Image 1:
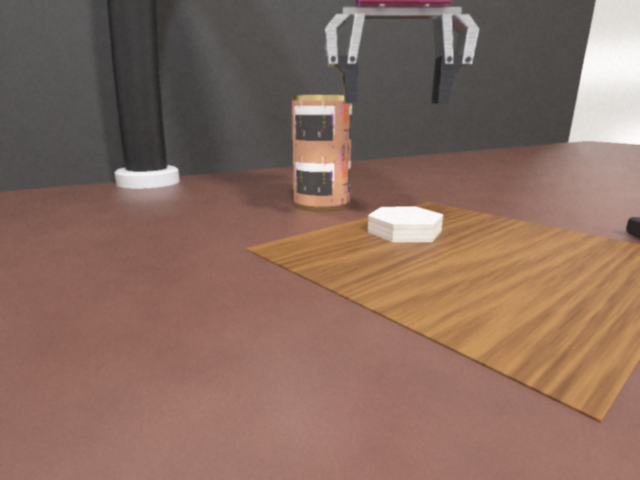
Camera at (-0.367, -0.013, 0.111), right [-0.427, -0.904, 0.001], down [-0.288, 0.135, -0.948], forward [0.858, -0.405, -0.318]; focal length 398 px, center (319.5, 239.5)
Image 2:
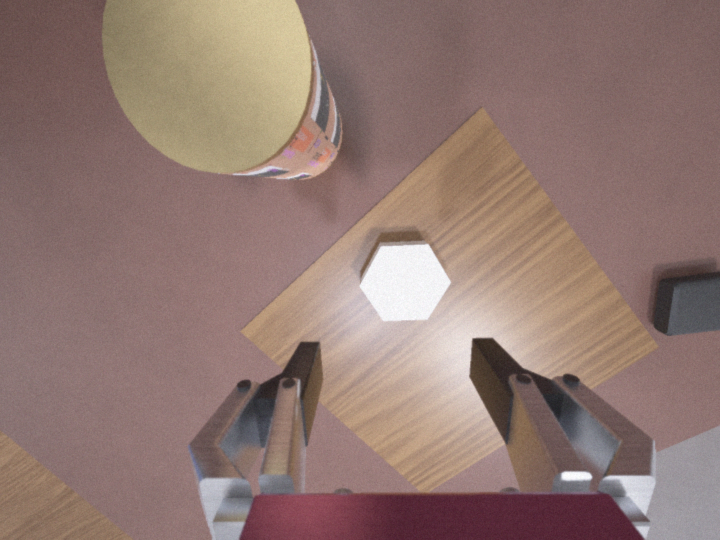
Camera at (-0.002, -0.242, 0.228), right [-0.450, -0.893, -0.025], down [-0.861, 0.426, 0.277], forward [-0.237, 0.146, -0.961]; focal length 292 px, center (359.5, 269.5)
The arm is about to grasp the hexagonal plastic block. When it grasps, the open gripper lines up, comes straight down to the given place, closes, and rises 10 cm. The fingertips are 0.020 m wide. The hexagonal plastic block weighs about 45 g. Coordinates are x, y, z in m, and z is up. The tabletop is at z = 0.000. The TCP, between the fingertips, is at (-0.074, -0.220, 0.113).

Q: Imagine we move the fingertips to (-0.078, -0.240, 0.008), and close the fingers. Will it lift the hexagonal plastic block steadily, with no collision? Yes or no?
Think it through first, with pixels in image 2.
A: Open fingertips: (365, 278) and (450, 276)
Their height above the table: 0.008 m
Way in: a finger hits the hexagonal plastic block at (365, 293).
Answer: No
